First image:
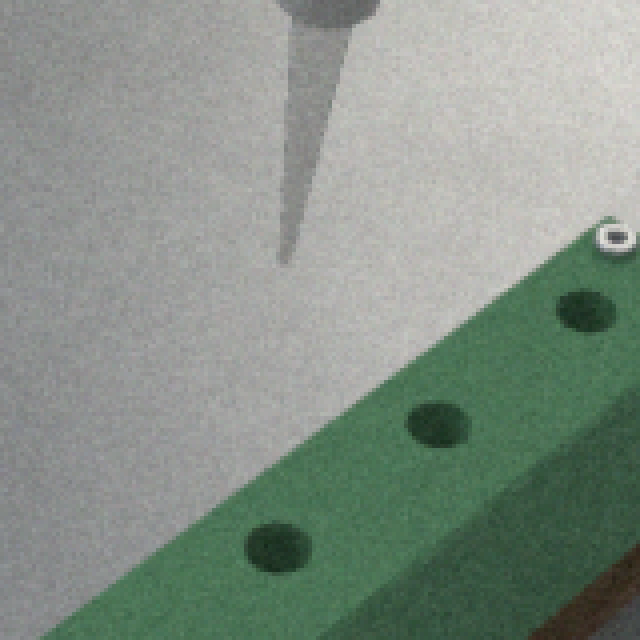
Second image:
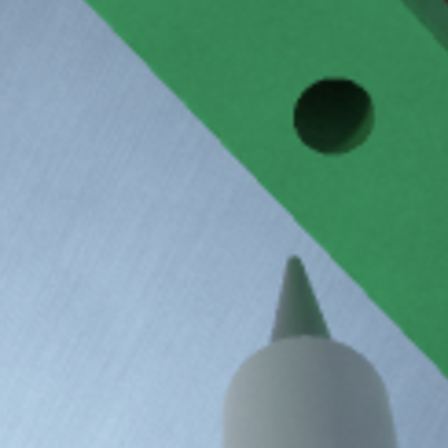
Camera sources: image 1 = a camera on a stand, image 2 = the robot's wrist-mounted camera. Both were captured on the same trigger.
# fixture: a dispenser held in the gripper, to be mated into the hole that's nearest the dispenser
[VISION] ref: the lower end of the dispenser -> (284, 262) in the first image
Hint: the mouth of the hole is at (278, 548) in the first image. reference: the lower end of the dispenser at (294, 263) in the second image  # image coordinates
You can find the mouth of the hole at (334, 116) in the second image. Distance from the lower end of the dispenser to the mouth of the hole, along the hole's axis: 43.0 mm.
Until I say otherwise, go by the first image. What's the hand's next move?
Swing the dispenser's back end 4.7° left and 2.2° towards the camera, pivoting on its tip. Shift the dispenser 1.0 mm right and 6.3 mm towards the camera. Then slide it straight in.
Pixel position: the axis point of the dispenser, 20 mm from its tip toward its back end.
(305, 125)
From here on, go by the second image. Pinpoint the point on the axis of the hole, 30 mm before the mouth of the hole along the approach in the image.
(356, 210)
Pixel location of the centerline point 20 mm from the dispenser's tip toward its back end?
(300, 335)
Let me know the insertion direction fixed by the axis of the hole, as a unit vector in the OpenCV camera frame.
[0.03, -0.37, 0.93]
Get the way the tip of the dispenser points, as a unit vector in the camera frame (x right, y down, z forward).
[0.06, -0.29, 0.96]
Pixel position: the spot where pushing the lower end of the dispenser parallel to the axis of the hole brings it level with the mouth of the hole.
(274, 119)
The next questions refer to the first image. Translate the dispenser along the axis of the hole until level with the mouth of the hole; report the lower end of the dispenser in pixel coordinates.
(272, 510)
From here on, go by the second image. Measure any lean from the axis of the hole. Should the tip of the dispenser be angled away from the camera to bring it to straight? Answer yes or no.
no
